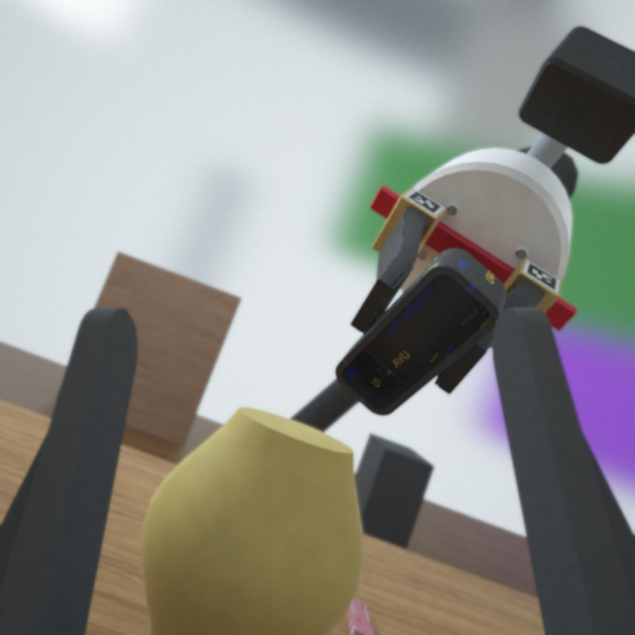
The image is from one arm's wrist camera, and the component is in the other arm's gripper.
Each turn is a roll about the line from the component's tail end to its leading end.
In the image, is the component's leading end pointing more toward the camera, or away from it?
toward

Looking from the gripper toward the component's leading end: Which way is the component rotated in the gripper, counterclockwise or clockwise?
counterclockwise
